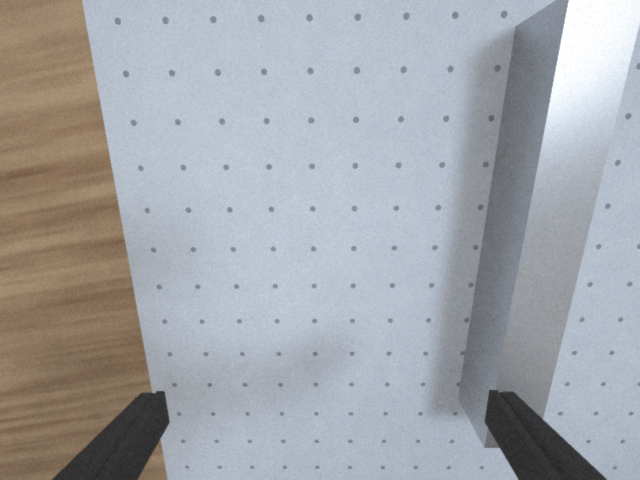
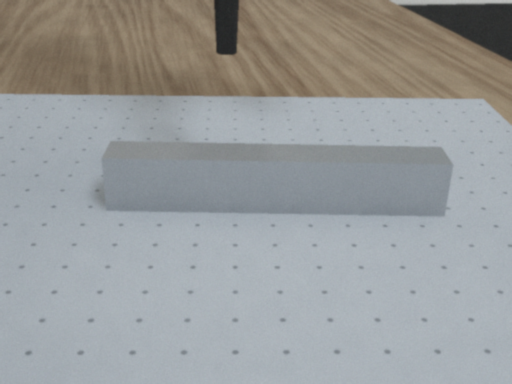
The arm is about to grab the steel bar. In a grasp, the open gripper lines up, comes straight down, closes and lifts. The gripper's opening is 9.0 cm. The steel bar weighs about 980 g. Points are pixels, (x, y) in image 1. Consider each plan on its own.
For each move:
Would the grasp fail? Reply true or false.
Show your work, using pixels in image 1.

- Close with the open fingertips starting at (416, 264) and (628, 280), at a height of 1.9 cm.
Way in: clear.
The fingers overlap it by 1.1 cm from their tips.
Width at the pads: 2.3 cm
Once gripped, the pads press on it head-on.
Weight: about 980 g
Center of mass: (526, 251), 0.8 cm horizontally from the middle of where it's gripped
The pads can hold that.
Answer: false

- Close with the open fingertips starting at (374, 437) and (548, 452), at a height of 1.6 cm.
Way in: clear.
Between the pads: nothing. They close 0.9 cm to the side of it.
Answer: true

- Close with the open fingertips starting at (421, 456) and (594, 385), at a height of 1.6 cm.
Way in: clear.
The fingers overlap it by 1.4 cm from their tips.
They meet a corner or a slope.
That's too steep for friction to hold.
Answer: true
